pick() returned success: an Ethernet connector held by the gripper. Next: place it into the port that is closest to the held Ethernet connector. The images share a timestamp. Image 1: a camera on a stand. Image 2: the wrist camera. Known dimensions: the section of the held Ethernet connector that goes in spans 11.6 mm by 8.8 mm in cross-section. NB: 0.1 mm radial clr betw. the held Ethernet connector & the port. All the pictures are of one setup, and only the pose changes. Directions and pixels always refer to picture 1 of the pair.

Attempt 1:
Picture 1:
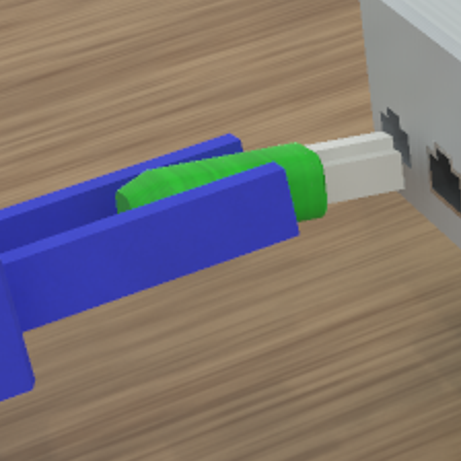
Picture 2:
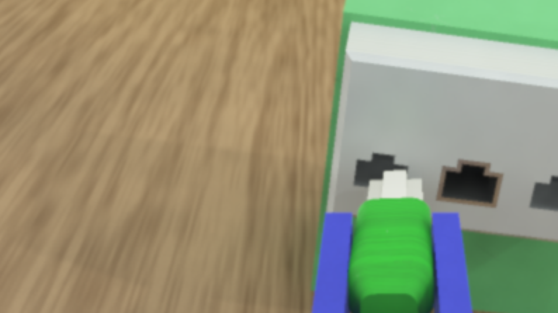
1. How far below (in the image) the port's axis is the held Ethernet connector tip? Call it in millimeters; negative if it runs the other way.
3.8
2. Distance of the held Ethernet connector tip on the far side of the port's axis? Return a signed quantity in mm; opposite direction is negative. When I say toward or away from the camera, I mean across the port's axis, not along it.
-2.5
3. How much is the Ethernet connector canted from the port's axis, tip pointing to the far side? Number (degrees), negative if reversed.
1
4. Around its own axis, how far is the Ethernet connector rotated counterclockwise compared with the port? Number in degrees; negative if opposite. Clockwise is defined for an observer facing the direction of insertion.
11
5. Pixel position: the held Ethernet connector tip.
(391,163)
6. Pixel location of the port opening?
(395,139)
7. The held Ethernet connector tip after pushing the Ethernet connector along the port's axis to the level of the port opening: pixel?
(406,159)

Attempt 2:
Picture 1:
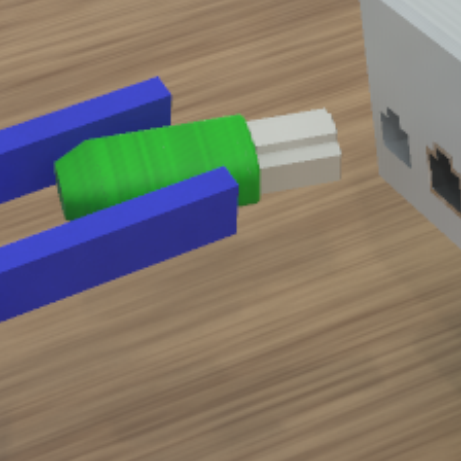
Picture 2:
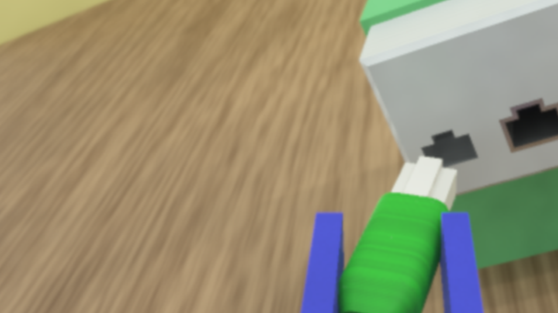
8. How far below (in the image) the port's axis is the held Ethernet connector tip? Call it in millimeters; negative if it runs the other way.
-2.3
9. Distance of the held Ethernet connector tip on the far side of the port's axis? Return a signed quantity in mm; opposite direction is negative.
3.0
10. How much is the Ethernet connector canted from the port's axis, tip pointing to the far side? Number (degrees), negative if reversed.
-8
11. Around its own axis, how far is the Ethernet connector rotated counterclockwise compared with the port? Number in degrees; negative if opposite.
-22
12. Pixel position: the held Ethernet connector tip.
(333,143)
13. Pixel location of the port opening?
(395,139)
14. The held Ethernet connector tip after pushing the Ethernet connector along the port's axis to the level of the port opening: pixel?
(386,128)

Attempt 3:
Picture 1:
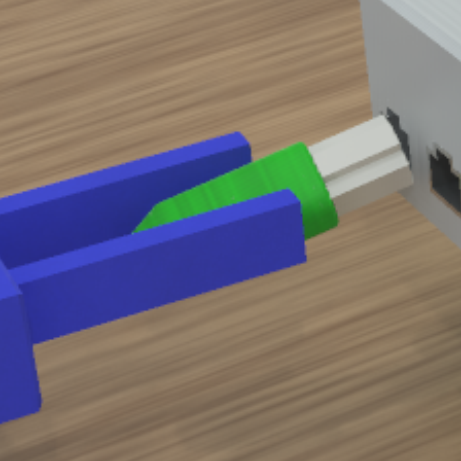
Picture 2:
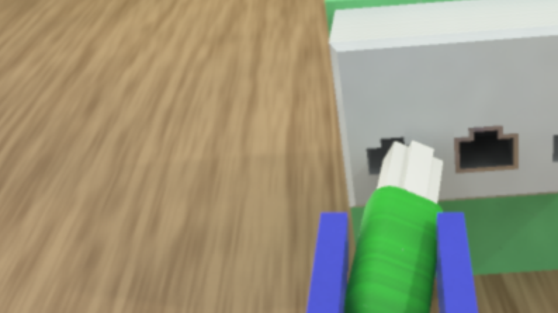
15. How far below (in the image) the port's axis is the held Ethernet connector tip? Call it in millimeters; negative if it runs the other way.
1.7
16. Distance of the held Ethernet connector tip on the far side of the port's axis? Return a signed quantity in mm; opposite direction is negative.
-4.0
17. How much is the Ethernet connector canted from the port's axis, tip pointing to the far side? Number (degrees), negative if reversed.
-15
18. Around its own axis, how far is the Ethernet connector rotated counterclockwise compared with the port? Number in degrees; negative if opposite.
-28
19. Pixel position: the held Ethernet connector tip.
(399,148)
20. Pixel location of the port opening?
(395,139)
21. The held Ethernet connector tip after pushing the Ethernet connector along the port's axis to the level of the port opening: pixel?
(405,146)

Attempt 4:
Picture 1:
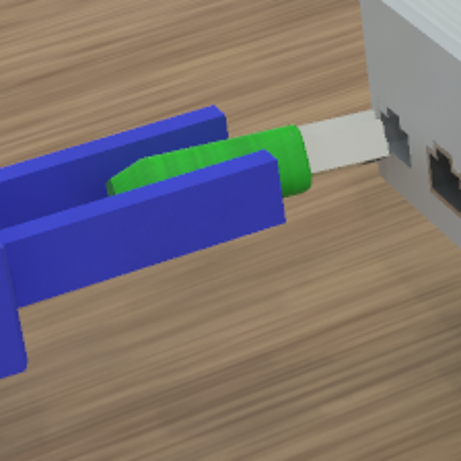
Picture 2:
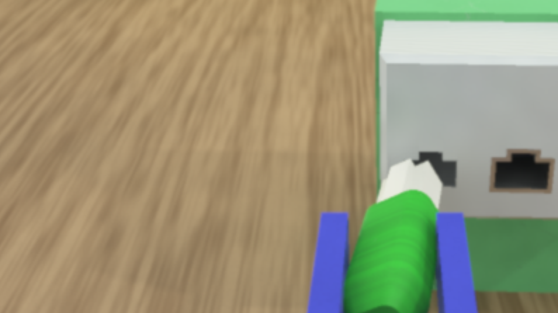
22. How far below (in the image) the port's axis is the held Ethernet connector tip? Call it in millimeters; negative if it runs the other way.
-0.7
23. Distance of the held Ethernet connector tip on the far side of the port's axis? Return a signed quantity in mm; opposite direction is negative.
4.1
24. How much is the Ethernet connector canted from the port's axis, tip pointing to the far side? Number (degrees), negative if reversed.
-5
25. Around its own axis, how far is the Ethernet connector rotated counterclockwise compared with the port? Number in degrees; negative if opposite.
30
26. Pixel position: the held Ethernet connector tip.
(379,140)
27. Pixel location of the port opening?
(395,139)
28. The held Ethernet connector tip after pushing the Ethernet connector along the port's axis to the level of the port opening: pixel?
(387,138)
